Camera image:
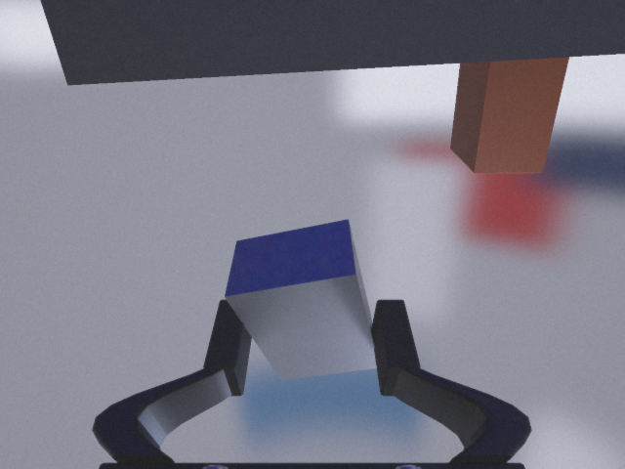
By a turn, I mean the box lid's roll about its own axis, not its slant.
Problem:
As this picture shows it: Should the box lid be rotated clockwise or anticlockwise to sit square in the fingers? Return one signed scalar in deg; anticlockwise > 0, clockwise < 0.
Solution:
-14
